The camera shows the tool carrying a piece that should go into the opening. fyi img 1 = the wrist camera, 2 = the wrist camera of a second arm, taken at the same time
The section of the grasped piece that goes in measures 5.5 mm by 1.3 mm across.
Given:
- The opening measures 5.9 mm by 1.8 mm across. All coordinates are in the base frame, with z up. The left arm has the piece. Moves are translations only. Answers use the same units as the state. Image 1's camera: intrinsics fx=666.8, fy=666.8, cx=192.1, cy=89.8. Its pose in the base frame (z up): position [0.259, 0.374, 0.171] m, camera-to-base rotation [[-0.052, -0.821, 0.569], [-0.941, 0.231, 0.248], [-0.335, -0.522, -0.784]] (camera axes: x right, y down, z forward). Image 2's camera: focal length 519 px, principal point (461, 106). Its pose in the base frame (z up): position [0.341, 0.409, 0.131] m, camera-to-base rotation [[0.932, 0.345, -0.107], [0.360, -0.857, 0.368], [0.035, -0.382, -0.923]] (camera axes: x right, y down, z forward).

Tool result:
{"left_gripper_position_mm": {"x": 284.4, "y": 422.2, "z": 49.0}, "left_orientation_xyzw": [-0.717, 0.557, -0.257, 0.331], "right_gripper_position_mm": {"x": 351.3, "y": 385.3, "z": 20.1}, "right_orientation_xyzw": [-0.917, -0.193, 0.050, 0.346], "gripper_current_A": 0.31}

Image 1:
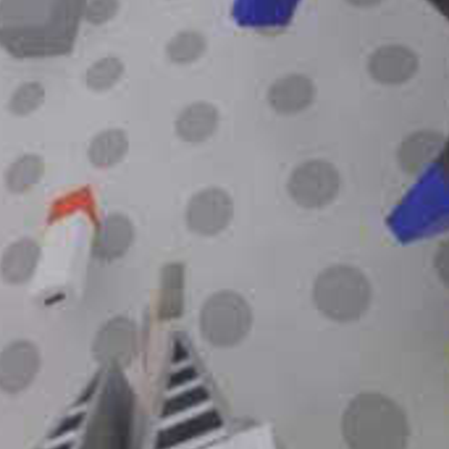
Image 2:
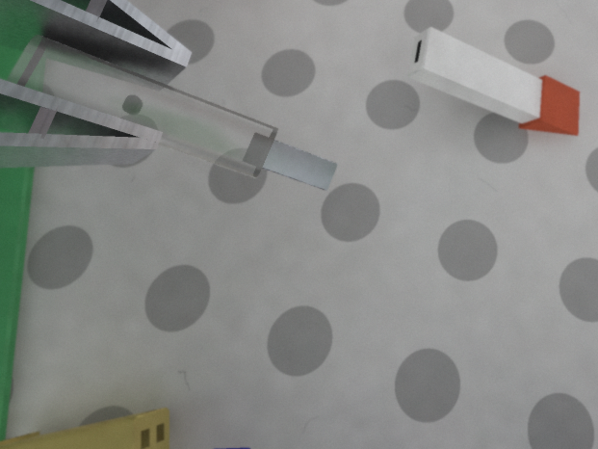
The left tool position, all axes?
{"x": 284.4, "y": 422.2, "z": 49.0}

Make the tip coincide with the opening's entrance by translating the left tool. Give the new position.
{"x": 285.8, "y": 459.3, "z": 36.4}
